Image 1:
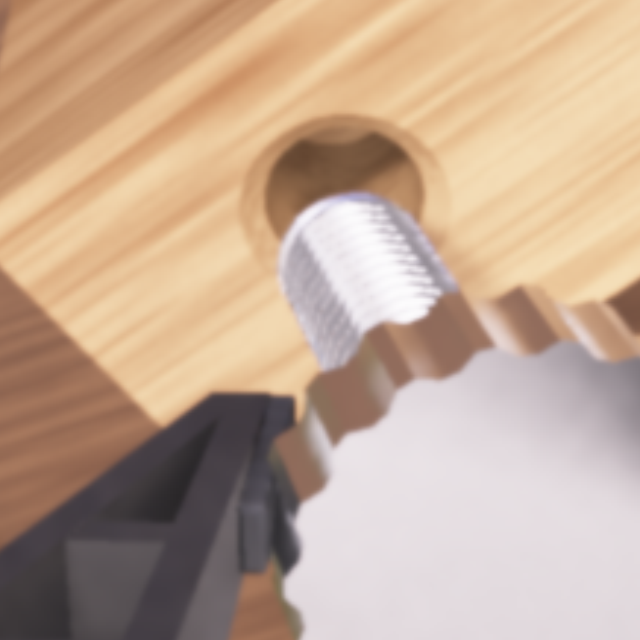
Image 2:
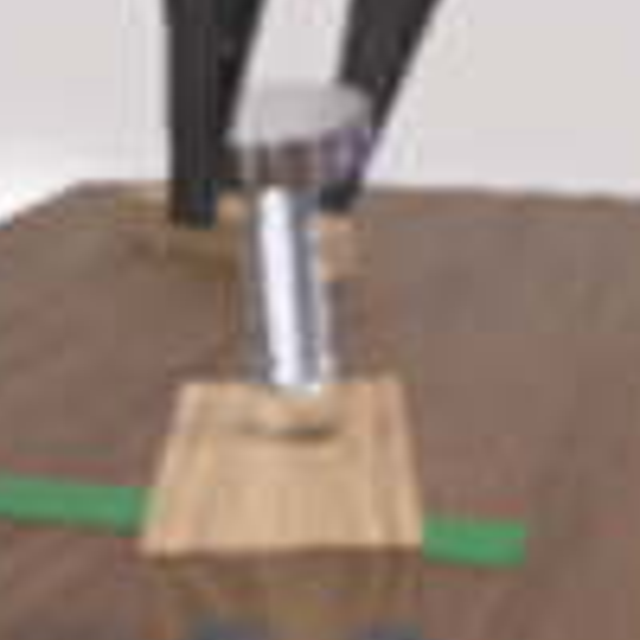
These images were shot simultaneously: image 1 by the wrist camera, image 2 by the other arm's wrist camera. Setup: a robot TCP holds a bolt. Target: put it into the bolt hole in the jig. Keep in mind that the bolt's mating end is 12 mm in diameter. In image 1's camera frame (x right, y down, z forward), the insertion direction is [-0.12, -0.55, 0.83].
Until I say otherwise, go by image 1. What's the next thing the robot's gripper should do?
Swing the bolt's back end 11° to the left and 4° further from the camera, pivoting on its tip. Then slide it straight in.

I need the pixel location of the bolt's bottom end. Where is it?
x=350, y=260

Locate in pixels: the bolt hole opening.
x=346, y=210

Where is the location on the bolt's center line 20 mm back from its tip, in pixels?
x=415, y=372

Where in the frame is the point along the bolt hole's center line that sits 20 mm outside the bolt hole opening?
x=358, y=337

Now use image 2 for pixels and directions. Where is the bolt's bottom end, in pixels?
x=293, y=378

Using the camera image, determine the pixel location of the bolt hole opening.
x=295, y=427

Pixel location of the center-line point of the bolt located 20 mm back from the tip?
x=283, y=265

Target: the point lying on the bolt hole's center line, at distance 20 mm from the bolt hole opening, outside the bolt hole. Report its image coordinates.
x=291, y=307

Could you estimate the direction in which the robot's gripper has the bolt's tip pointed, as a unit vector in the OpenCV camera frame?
[0.07, 0.79, 0.61]

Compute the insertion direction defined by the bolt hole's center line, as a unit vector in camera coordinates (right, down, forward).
[0.03, 0.89, 0.45]

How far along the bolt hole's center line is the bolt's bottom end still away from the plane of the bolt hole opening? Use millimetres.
8.2 mm

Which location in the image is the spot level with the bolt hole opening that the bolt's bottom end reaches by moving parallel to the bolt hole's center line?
x=295, y=427

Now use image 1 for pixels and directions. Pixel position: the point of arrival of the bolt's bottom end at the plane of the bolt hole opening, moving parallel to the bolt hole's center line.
x=346, y=211
